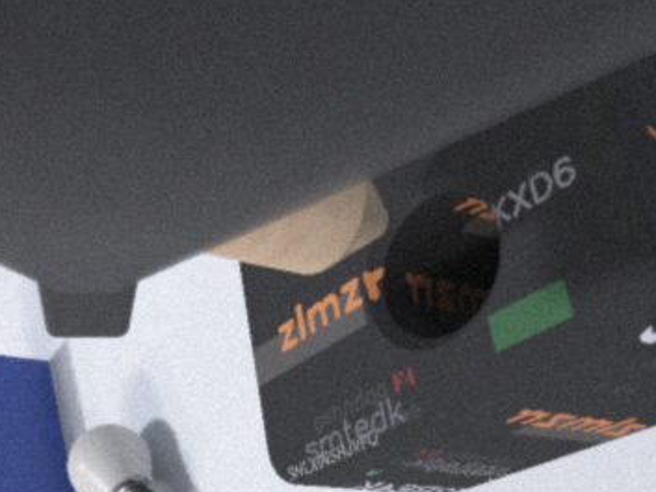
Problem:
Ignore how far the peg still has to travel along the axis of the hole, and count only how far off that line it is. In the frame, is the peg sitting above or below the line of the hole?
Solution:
Above
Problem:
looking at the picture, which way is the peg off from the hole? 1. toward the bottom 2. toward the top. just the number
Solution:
2
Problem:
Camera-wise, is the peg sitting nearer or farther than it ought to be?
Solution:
farther
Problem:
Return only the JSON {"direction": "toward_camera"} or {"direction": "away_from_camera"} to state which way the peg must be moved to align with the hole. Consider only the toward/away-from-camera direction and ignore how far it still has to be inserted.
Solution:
{"direction": "toward_camera"}
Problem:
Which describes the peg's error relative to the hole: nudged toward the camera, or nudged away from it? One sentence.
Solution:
It's nudged away from the camera.
